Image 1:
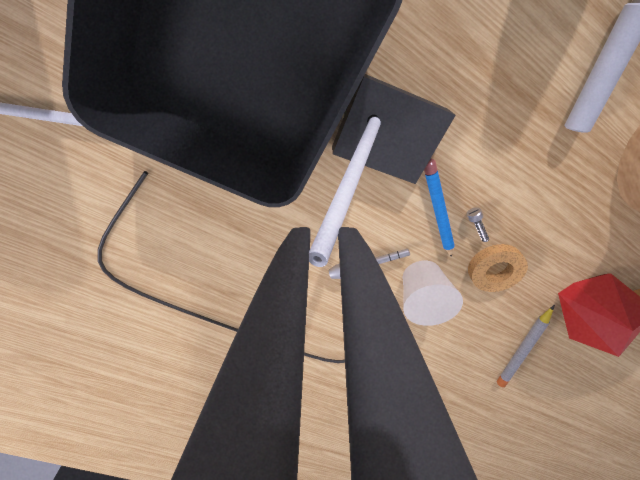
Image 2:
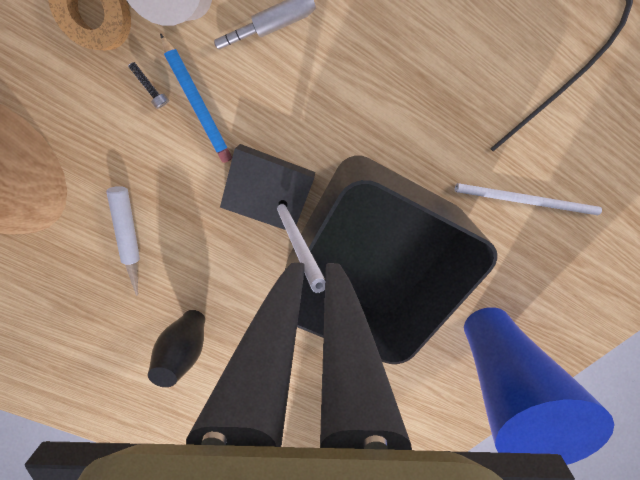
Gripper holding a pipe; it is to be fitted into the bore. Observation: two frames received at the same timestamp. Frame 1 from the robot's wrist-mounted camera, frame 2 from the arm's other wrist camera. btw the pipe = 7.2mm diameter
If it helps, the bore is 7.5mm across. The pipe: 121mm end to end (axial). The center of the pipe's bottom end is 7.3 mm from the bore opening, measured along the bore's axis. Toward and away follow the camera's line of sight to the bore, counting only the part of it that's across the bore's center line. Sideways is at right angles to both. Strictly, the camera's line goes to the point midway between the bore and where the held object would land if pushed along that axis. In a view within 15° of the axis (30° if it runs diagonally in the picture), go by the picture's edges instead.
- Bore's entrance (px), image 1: (373, 120)
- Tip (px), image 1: (374, 122)
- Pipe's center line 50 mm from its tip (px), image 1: (358, 161)
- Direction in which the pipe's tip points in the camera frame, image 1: [0.27, -0.62, 0.74]
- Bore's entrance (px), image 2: (282, 204)
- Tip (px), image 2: (281, 208)
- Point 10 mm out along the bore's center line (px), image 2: (281, 209)
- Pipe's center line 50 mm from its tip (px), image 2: (292, 230)
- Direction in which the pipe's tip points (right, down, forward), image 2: [-0.25, -0.34, 0.91]
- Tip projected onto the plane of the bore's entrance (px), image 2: (283, 205)
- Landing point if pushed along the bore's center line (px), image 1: (373, 119)

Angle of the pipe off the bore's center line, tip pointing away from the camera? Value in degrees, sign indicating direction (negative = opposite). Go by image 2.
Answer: 11.3

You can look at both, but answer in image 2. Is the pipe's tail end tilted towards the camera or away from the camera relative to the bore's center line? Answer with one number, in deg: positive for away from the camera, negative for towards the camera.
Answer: -11.3

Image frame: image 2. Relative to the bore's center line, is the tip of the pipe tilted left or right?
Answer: Left

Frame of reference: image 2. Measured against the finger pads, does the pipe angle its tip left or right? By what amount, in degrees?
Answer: Left, 15.8°
